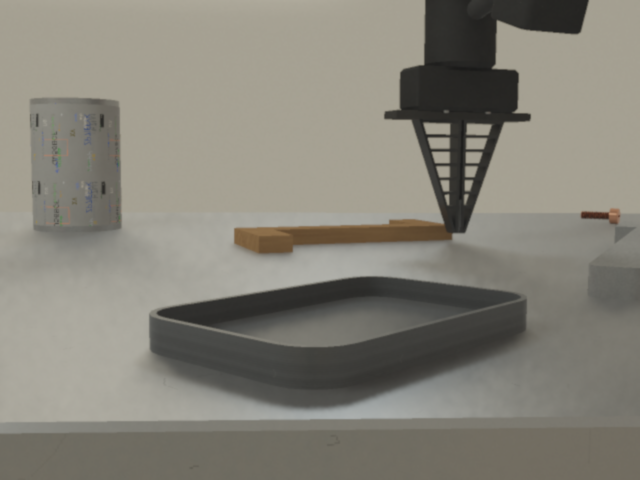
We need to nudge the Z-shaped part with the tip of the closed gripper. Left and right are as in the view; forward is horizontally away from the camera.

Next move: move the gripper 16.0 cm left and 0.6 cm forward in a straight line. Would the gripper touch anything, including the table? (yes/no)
yes
